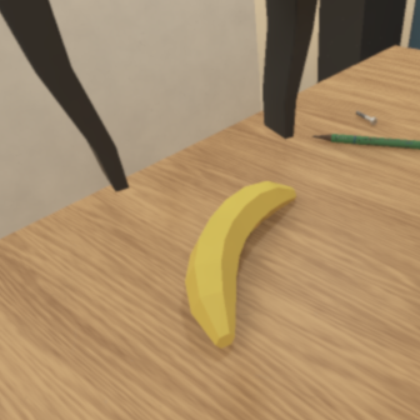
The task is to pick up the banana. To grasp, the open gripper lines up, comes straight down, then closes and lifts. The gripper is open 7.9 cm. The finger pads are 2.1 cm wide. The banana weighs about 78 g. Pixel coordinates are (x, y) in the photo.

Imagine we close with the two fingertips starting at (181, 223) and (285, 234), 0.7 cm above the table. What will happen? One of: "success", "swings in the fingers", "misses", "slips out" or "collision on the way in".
success
